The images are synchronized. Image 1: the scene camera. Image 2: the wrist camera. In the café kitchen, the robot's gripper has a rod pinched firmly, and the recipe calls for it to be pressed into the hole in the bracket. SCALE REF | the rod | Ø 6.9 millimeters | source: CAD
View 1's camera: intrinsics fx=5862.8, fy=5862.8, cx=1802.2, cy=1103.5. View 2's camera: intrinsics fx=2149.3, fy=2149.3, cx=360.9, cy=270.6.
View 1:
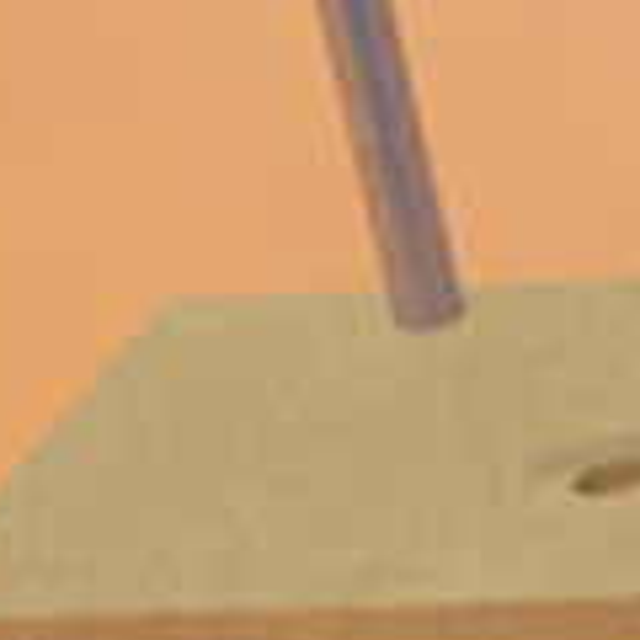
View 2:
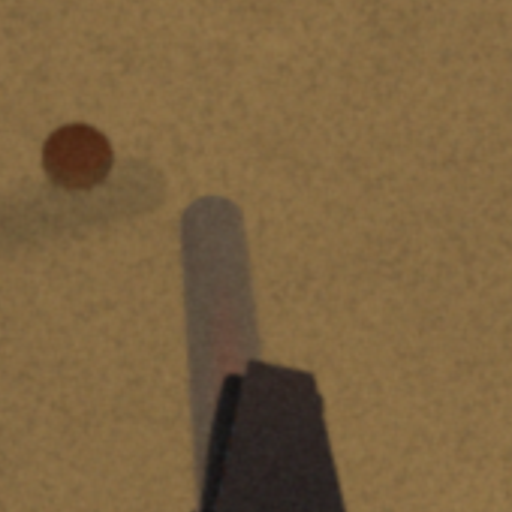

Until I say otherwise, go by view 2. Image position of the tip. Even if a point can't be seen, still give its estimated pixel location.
(212, 225)
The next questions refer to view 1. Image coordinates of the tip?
(430, 317)
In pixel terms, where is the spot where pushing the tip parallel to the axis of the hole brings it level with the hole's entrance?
(470, 480)
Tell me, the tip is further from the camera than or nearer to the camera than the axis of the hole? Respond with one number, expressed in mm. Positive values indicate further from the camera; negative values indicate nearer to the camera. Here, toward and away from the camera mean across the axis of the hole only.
6
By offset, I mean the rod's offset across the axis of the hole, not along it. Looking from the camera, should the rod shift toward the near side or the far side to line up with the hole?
Near side
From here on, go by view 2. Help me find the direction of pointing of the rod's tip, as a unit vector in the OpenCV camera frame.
[-0.10, -0.40, 0.91]
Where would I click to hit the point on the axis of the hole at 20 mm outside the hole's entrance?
(73, 228)
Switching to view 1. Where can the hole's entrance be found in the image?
(612, 476)
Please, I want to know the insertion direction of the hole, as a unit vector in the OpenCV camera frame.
[0.10, 0.85, 0.52]
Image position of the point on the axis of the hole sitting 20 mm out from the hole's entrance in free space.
(567, 282)
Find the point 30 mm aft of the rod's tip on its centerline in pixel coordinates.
(356, 16)
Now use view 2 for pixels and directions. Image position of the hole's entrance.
(77, 158)
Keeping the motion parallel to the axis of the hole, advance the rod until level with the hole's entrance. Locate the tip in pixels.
(206, 166)
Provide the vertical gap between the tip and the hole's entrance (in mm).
17 mm
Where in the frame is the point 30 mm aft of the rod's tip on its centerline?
(224, 352)
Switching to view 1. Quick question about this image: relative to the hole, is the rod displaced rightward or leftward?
It's displaced leftward.
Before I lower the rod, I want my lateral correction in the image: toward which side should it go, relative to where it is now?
The right.
